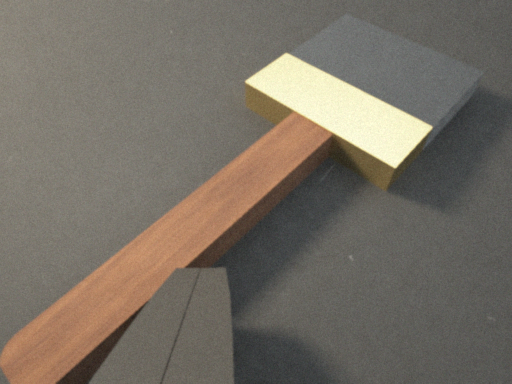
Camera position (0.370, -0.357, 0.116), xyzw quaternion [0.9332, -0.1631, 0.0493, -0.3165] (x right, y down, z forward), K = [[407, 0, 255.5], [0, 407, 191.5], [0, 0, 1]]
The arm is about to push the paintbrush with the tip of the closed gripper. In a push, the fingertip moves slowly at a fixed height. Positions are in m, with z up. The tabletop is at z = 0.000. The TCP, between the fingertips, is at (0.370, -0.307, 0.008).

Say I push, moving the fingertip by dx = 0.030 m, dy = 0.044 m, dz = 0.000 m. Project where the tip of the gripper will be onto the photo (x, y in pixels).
(250, 156)

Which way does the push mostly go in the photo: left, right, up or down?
up

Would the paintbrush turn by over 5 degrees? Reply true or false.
true

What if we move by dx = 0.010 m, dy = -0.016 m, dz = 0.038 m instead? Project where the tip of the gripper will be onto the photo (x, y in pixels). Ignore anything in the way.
(252, 268)

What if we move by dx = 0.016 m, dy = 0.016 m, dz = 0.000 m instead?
(238, 231)
